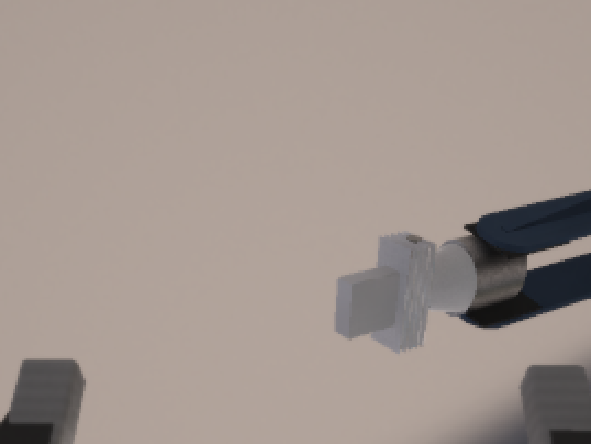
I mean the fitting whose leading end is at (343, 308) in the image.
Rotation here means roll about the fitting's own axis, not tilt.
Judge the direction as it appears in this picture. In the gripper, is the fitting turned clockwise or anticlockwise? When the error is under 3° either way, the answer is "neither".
Anticlockwise

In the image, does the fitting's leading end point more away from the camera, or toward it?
Toward
